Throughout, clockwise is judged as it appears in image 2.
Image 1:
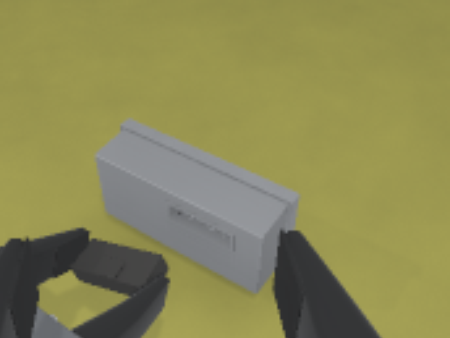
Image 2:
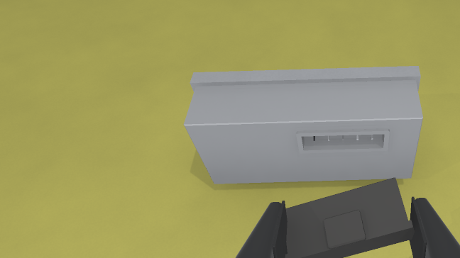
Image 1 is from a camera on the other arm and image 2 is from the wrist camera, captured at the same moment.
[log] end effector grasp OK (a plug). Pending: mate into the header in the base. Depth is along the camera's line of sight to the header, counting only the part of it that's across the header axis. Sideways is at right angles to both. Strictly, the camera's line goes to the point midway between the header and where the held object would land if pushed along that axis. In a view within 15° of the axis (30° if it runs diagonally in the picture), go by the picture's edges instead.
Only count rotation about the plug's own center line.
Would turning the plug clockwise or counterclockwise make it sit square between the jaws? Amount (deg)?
13.0° clockwise
